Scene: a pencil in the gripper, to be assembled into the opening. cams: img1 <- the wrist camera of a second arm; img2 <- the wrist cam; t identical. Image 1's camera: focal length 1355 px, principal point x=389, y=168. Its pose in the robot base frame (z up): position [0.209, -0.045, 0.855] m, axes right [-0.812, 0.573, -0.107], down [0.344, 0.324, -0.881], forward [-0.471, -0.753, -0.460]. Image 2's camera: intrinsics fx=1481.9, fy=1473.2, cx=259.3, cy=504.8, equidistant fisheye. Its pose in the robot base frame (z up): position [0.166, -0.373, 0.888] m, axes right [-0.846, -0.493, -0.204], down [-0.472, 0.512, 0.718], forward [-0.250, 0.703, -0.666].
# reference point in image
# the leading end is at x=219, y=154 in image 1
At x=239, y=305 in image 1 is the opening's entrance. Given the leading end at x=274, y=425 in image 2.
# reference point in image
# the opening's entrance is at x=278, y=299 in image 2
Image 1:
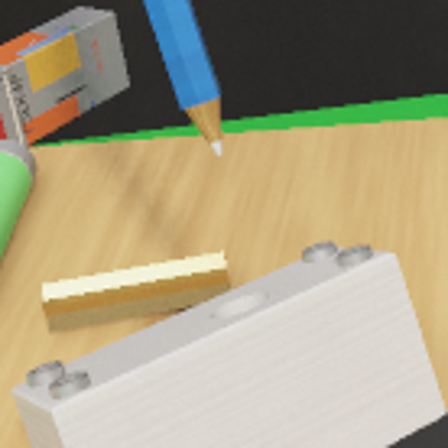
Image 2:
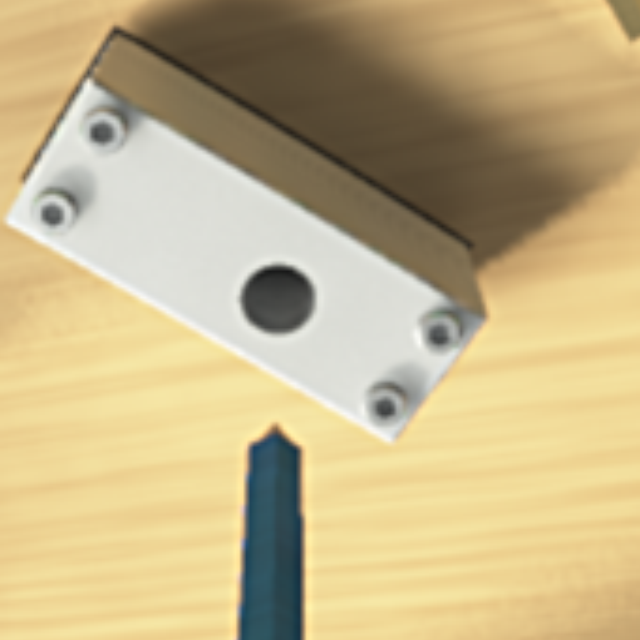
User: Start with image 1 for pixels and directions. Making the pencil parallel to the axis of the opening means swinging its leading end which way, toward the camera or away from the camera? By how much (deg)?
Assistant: 0.0 degrees
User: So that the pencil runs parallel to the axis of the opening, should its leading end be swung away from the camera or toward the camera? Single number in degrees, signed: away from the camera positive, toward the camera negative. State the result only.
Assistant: 0.0
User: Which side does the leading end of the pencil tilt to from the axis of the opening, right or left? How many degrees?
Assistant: 0.0 degrees
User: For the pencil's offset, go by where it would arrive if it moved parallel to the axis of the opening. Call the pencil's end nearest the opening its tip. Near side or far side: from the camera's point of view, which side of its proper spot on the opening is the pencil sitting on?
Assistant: Near side
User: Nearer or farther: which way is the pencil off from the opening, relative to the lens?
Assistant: Nearer
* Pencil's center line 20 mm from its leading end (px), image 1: x=182, y=46
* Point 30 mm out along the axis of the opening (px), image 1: x=185, y=150
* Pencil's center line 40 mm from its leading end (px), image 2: x=271, y=588
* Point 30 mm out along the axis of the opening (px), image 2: x=276, y=385
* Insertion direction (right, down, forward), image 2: [0.02, -0.49, 0.87]
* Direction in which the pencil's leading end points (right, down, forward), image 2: [0.02, -0.49, 0.87]
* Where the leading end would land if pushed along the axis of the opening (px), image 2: x=276, y=342
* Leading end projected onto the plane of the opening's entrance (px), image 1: x=269, y=300
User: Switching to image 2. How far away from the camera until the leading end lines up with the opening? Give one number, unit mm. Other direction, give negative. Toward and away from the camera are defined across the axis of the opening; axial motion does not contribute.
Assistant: -6.8
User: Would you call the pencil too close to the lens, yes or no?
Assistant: No
